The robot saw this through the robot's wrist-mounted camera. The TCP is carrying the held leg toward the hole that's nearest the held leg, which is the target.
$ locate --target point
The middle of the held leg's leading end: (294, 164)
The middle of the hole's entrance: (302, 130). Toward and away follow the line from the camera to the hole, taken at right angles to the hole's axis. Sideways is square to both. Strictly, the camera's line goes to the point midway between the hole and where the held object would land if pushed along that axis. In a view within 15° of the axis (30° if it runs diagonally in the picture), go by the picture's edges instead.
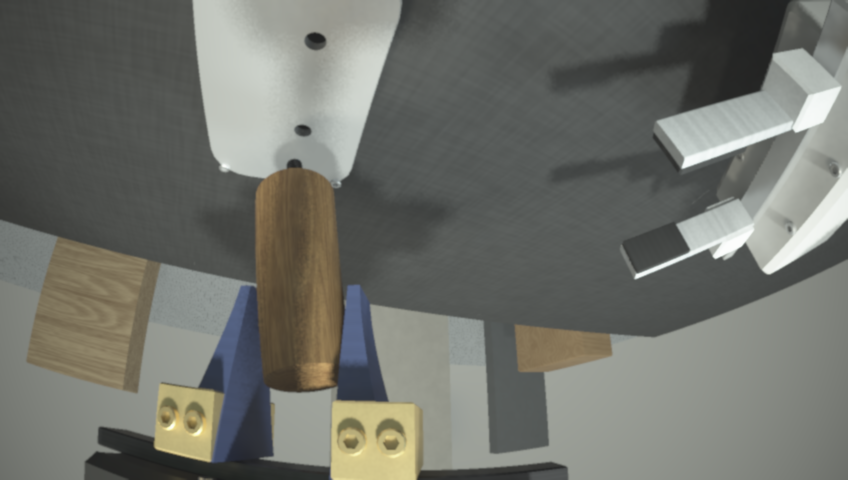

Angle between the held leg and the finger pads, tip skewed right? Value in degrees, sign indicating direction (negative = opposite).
-13.3
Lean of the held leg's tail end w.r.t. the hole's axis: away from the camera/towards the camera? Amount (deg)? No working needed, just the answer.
13.8 deg towards
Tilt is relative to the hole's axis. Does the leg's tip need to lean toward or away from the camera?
It needs to lean toward the camera.
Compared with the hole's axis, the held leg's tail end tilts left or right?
right
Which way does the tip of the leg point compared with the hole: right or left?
Left
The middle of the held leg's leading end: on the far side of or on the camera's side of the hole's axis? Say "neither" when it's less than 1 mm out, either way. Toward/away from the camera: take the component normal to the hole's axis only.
neither
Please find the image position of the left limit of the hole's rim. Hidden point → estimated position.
(294, 128)
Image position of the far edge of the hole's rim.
(301, 136)
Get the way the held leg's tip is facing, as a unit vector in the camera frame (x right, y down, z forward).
[-0.24, -0.78, 0.58]
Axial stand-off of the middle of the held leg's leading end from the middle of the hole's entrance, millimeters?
17 mm
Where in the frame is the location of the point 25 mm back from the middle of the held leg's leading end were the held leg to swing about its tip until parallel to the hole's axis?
(283, 223)
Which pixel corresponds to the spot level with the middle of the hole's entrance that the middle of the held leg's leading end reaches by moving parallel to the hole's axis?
(301, 130)
